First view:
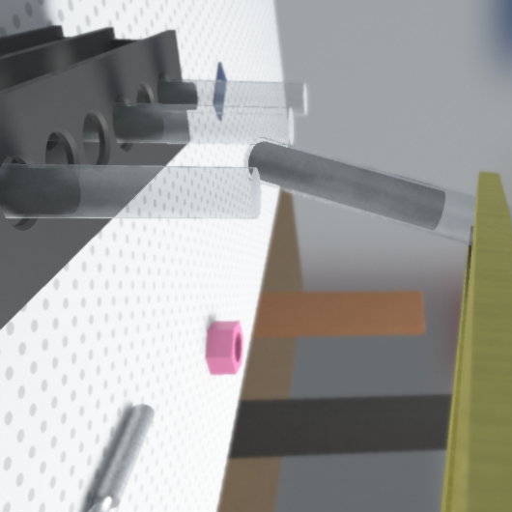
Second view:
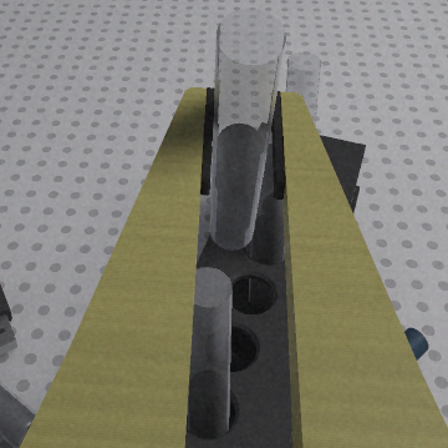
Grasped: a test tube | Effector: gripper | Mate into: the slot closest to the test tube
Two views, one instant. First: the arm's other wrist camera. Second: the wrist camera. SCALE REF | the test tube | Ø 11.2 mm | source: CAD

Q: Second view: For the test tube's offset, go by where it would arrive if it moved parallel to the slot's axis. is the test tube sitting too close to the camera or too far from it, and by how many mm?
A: too far from the camera, 2 mm
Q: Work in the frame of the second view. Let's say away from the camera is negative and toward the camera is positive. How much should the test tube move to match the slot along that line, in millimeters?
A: +2 mm
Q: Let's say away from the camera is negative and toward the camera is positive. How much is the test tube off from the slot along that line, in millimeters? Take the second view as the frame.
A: -2 mm
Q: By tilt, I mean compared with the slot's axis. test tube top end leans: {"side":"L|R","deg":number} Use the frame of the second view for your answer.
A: {"side":"R","deg":2}
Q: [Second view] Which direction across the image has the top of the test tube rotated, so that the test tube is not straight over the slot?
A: Right
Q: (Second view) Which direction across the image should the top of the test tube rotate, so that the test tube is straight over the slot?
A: Left
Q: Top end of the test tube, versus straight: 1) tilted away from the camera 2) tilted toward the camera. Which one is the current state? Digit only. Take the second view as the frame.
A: 2
